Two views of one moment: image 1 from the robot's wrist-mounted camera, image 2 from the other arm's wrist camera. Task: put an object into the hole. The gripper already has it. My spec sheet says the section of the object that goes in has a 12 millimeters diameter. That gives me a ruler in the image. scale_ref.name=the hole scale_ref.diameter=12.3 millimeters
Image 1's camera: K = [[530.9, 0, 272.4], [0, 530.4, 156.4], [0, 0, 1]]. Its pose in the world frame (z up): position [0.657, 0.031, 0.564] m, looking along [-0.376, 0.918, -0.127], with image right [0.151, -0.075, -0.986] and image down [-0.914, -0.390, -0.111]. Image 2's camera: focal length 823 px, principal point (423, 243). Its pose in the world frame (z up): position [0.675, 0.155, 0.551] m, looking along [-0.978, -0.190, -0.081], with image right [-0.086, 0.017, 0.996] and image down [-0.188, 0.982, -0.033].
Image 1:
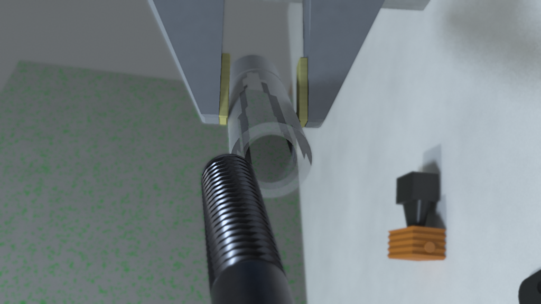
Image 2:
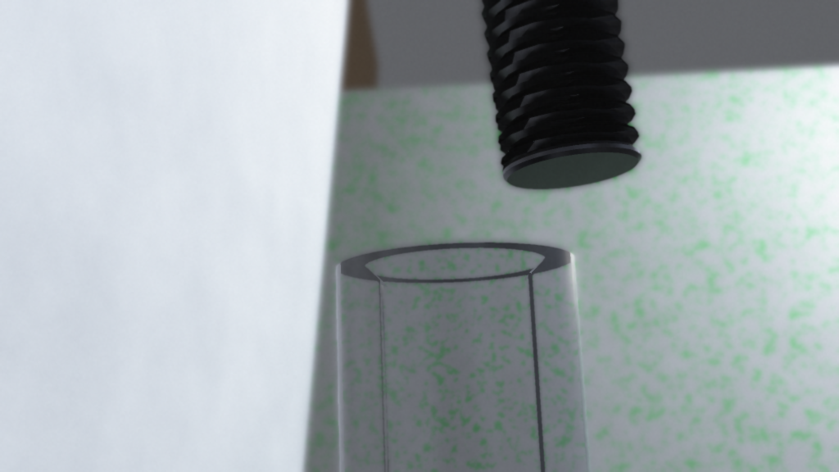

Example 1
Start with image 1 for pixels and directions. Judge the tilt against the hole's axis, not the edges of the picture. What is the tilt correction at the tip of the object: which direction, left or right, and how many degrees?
Right, 4°
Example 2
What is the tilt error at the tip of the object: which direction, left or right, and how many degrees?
Left, 4°
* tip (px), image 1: (228, 177)
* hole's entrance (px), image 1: (271, 161)
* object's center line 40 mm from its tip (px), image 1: (249, 291)
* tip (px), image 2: (572, 172)
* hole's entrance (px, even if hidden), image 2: (454, 265)
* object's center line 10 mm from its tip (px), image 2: (556, 60)
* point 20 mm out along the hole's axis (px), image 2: (443, 33)
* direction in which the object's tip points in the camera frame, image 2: [0.10, 0.98, -0.18]
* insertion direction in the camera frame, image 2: [0.04, 0.98, -0.19]
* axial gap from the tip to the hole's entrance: 8 mm
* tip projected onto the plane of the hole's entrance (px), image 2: (578, 262)
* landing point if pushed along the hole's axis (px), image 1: (227, 163)
